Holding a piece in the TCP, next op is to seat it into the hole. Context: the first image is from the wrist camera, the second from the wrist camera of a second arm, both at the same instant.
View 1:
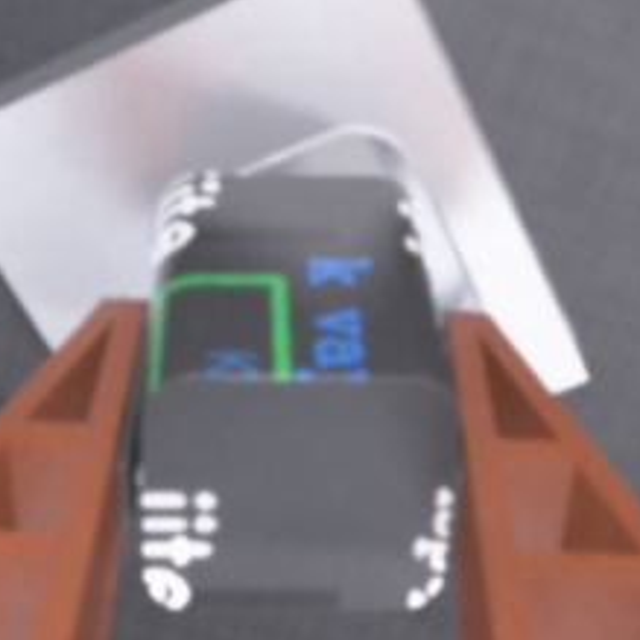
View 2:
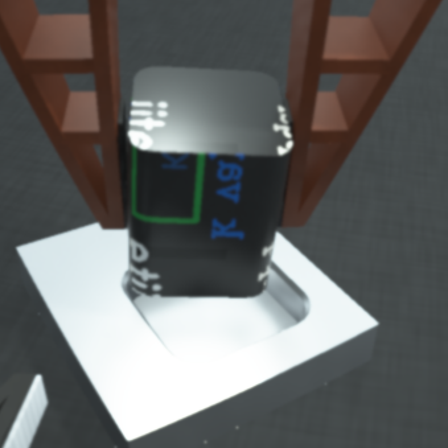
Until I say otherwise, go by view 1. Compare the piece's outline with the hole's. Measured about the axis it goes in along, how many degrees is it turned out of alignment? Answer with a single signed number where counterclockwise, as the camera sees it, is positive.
-28 degrees

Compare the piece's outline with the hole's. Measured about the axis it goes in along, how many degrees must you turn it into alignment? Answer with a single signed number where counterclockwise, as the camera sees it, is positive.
+28 degrees

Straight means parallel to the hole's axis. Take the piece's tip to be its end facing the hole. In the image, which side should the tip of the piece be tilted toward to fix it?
Right

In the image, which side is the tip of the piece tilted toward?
Left

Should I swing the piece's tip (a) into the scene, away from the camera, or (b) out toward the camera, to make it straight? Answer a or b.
a

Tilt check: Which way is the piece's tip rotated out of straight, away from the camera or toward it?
The tip is rotated 5° toward the camera.

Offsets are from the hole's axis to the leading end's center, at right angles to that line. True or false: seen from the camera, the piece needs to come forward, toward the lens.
False

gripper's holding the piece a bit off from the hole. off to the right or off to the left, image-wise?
to the left

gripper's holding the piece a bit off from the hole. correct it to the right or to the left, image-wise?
to the right
